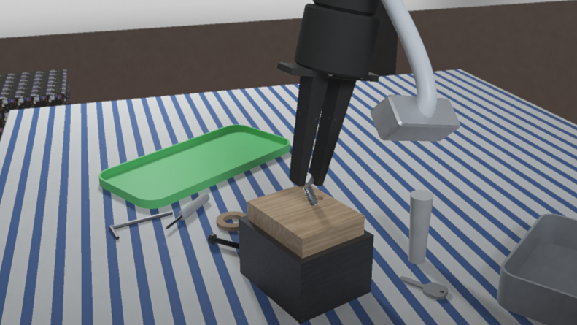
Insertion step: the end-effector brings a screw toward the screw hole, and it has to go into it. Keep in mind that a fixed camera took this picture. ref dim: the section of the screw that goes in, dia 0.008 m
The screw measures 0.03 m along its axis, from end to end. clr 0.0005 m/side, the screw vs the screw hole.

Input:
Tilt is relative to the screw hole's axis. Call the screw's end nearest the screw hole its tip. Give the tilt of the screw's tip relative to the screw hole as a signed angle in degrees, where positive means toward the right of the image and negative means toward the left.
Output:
+18°
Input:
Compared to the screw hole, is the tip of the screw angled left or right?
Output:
Right.
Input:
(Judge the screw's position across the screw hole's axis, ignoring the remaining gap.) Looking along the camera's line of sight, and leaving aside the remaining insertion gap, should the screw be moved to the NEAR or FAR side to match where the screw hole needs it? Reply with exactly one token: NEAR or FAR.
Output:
FAR
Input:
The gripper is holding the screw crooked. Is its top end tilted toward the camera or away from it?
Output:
toward
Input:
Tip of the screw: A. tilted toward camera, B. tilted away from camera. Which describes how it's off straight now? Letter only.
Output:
B
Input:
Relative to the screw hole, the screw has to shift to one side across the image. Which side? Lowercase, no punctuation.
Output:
right
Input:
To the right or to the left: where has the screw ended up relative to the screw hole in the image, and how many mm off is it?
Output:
To the left, 4.1 mm
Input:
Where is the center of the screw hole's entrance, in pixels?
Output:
(318, 197)
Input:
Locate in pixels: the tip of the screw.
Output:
(314, 203)
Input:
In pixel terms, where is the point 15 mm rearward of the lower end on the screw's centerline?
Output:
(308, 190)
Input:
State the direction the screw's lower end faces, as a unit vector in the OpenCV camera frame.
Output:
[0.34, 0.80, 0.49]
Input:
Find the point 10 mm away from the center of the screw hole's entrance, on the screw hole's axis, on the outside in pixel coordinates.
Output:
(318, 188)
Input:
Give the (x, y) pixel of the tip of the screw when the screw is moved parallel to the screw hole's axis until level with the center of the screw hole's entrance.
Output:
(313, 204)
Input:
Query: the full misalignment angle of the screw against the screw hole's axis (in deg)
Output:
22 deg
